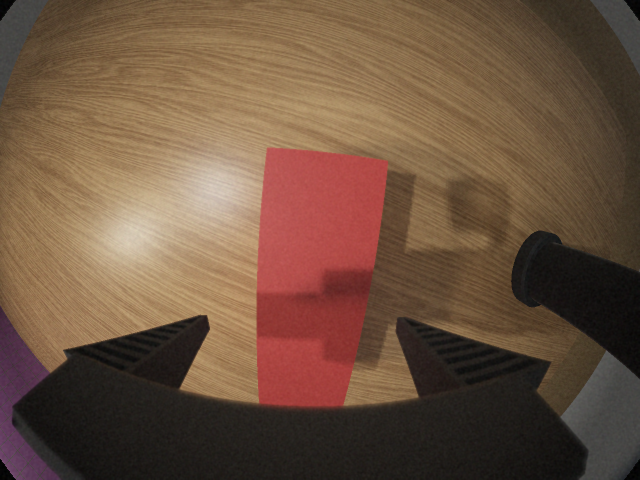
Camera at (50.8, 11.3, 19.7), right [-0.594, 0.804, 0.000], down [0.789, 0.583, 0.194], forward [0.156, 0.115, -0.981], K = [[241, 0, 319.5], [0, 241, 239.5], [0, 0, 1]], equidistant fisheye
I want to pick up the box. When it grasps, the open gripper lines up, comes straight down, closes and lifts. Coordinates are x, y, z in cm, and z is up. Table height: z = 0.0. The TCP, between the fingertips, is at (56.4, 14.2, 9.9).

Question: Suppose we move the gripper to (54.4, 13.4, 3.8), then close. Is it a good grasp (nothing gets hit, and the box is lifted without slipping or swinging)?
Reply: Yes
